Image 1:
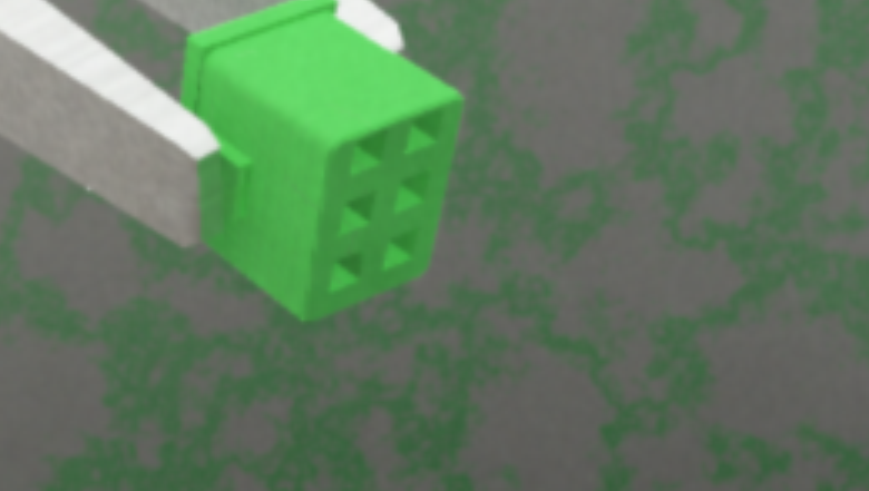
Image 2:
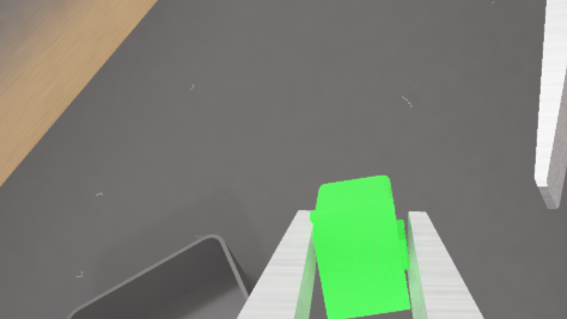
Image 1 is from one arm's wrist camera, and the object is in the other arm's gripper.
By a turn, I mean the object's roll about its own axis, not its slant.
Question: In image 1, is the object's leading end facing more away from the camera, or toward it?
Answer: toward

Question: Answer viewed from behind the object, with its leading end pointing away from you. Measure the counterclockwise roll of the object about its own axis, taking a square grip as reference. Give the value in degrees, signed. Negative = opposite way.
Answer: 10

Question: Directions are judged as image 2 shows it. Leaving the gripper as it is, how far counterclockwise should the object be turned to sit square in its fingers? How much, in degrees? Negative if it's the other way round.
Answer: -10
